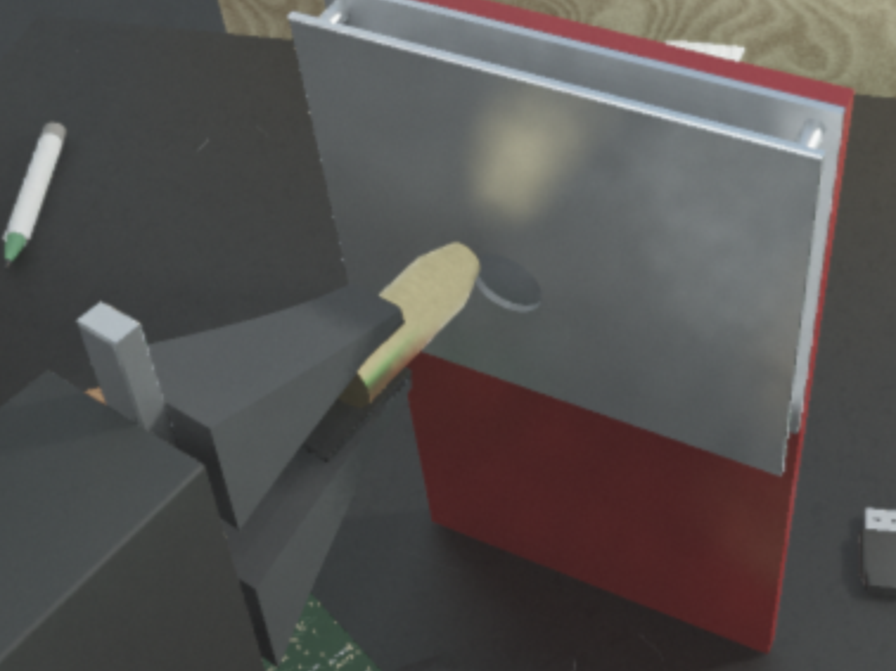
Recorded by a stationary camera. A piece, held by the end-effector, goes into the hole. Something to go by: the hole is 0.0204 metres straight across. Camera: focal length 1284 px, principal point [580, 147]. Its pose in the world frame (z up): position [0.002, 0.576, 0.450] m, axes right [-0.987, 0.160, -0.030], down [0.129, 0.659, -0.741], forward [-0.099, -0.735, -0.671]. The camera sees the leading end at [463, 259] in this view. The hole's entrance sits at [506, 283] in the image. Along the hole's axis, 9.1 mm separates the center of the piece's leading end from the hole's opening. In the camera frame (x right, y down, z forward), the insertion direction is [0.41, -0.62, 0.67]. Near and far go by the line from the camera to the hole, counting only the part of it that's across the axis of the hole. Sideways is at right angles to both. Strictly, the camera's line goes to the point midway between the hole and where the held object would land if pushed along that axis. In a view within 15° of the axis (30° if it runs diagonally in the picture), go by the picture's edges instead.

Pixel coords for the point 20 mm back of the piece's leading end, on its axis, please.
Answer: [413, 308]

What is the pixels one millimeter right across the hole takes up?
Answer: 3.9

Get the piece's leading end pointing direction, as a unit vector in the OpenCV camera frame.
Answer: [0.54, -0.53, 0.66]

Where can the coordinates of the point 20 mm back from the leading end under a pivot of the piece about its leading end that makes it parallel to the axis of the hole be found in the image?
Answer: [424, 316]

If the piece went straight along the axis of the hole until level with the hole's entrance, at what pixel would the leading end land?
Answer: [480, 235]

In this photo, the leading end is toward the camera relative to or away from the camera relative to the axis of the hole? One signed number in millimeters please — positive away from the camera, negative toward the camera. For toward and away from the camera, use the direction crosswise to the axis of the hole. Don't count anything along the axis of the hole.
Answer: -11.3

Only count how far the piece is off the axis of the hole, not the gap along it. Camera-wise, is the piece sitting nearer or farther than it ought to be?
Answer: nearer

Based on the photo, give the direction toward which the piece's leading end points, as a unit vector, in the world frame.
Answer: [-0.66, -0.75, -0.06]

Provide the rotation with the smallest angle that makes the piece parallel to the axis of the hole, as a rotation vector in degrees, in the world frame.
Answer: [-3, 2, 8]

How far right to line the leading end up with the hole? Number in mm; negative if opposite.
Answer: 12.4

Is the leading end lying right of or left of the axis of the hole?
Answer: left

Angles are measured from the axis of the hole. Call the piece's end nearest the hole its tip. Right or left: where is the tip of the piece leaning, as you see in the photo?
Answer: right

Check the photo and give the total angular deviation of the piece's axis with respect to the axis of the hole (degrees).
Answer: 9°
